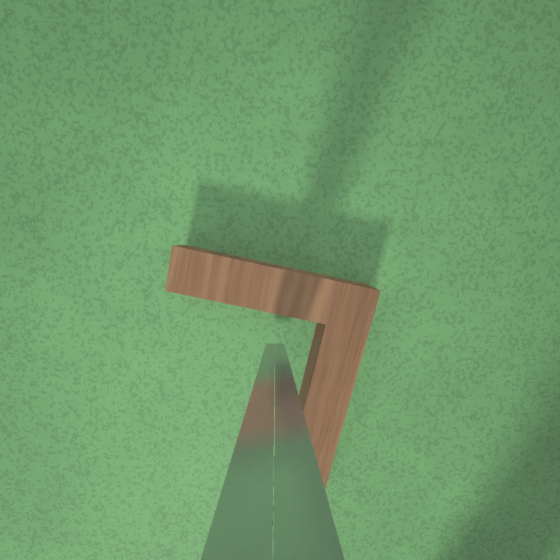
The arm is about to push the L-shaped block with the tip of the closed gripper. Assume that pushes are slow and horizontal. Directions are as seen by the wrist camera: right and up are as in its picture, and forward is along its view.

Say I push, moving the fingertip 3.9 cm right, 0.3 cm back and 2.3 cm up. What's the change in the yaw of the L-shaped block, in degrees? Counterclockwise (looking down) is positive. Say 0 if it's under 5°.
-9

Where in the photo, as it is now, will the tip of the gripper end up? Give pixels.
[346, 305]

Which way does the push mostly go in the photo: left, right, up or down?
right

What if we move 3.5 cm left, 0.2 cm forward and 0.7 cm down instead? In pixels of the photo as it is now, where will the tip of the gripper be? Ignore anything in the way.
[214, 357]

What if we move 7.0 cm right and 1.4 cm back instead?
[411, 353]

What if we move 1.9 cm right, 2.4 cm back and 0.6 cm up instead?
[313, 347]
